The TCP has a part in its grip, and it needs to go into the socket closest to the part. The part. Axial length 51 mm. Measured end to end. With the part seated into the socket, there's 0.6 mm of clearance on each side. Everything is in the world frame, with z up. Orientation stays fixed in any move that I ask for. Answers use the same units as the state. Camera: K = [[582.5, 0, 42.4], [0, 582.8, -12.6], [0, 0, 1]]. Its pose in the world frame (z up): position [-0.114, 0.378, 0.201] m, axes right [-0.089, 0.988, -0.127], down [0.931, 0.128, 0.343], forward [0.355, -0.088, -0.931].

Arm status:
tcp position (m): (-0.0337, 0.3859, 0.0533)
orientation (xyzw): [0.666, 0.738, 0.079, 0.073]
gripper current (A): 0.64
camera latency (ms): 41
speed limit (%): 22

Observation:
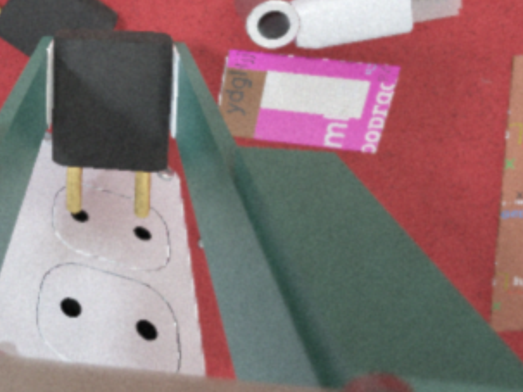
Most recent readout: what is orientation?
[0.666, 0.738, 0.079, 0.073]

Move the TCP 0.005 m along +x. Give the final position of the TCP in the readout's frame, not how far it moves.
(-0.0287, 0.3859, 0.0533)

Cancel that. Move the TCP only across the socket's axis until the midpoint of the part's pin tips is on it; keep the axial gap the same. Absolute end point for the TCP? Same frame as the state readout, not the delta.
(-0.0332, 0.3890, 0.0490)
